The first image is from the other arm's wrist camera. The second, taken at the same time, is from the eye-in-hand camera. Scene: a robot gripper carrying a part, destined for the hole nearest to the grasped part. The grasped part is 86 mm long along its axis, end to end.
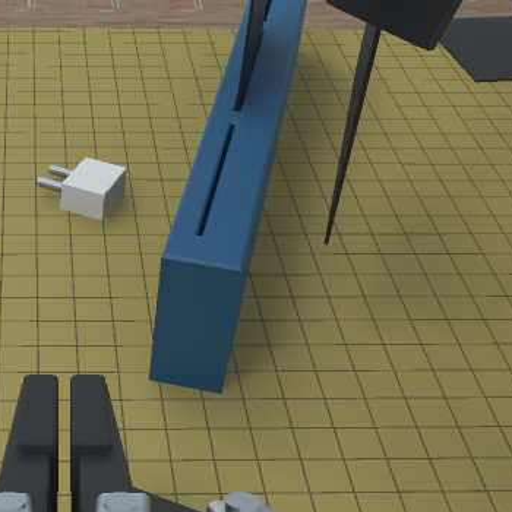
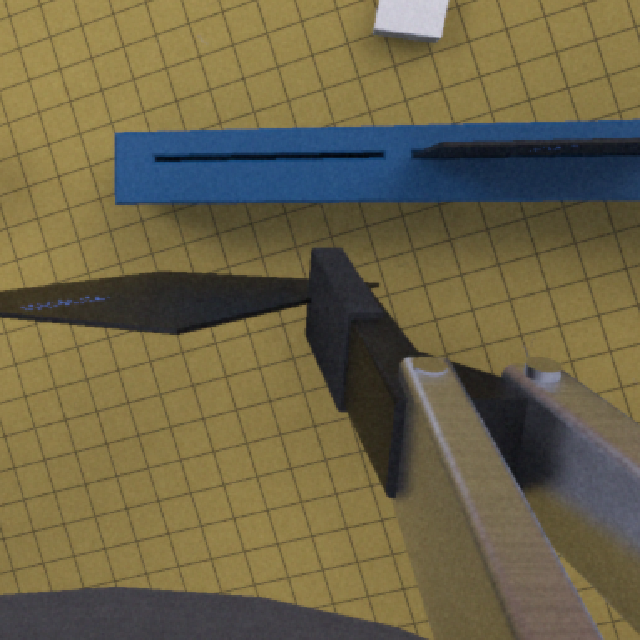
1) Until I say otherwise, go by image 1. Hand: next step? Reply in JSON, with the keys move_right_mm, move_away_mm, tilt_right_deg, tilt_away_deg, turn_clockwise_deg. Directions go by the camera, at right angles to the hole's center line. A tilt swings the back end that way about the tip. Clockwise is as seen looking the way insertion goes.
{"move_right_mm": -28.2, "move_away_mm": 0.5, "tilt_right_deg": 1, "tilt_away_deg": 22, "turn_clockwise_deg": -1}
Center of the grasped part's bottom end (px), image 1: (342, 150)
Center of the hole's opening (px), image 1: (218, 173)
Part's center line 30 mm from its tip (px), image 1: (364, 59)
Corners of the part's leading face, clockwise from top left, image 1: (355, 68), (359, 69), (328, 240), (324, 239)
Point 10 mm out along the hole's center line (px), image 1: (222, 137)
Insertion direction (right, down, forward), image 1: [-0.02, 0.75, 0.66]
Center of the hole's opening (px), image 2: (266, 157)
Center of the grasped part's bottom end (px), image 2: (264, 278)
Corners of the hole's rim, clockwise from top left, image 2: (159, 156), (378, 152), (378, 157), (159, 161)
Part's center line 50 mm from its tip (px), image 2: (148, 297)
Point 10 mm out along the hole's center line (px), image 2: (263, 155)
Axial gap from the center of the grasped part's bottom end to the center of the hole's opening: 11.4 mm
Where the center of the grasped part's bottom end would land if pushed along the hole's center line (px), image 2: (266, 273)
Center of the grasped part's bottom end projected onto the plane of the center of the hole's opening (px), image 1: (333, 191)
